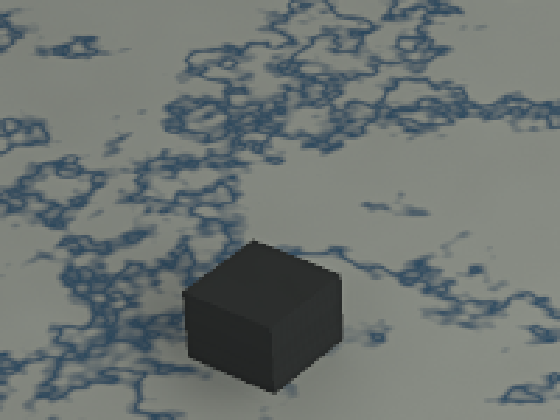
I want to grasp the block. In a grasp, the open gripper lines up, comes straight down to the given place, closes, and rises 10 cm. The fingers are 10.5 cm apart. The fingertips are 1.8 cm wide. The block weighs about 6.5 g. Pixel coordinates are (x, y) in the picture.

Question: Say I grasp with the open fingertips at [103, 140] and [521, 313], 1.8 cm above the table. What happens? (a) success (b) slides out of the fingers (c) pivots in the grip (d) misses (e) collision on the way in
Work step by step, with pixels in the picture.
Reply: Way in: clear.
Between the pads: nothing. They close 0.3 cm short of it.
Answer: d
